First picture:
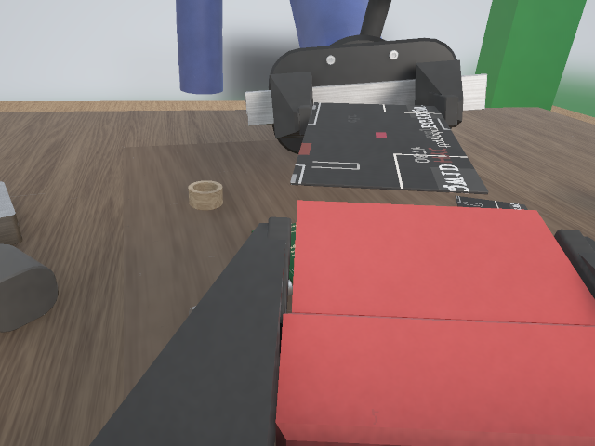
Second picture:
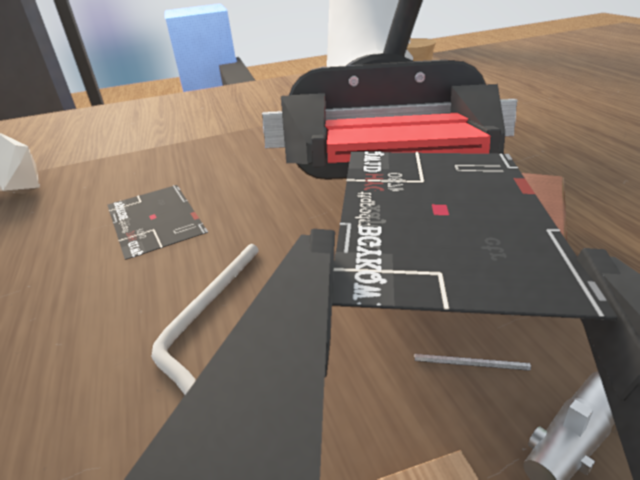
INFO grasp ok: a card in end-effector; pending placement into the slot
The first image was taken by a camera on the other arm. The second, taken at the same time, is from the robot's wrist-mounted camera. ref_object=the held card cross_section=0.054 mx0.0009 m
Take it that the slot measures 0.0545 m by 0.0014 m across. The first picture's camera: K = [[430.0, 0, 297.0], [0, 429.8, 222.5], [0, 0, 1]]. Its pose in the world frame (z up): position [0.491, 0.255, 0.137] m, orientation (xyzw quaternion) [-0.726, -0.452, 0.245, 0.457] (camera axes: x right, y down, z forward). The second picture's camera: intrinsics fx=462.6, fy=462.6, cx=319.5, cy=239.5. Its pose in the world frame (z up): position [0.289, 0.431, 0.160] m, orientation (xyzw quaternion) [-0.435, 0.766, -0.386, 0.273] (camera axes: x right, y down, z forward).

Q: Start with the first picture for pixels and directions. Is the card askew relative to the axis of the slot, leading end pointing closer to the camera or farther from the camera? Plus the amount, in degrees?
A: Closer, 10 deg
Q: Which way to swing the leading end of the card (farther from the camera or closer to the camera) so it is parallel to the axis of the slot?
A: Farther
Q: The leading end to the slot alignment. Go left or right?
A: Right
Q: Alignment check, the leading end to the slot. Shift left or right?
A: Right
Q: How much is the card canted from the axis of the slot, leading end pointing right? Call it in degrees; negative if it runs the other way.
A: -1
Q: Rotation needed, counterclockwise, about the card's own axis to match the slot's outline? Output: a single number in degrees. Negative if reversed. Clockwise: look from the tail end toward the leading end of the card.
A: 2
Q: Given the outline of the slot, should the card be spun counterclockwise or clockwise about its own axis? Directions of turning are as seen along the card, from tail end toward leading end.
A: Counterclockwise
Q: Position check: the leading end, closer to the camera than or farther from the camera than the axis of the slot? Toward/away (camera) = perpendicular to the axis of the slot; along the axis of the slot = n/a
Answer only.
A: Closer
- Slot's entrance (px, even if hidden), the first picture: (414, 216)
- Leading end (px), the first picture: (387, 188)
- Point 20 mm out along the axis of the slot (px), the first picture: (401, 173)
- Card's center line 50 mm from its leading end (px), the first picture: (378, 130)
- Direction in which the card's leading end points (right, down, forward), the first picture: [-0.11, 0.50, -0.86]
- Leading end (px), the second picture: (428, 153)
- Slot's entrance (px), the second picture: (407, 149)
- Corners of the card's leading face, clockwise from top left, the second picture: (355, 151), (504, 153), (503, 156), (355, 154)
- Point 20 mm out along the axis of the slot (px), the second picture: (416, 161)
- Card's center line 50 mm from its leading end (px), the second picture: (445, 222)
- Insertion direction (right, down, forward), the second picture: [0.03, -0.37, 0.93]
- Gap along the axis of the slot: 11.4 mm
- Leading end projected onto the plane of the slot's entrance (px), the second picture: (422, 147)
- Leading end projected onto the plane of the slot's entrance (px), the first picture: (392, 213)
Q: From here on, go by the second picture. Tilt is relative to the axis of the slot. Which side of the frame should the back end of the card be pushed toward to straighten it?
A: Right
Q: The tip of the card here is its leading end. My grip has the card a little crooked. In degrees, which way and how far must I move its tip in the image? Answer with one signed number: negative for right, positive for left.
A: 4°
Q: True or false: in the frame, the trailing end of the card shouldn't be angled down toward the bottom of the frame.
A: True
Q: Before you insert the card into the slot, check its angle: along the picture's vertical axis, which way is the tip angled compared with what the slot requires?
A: Up
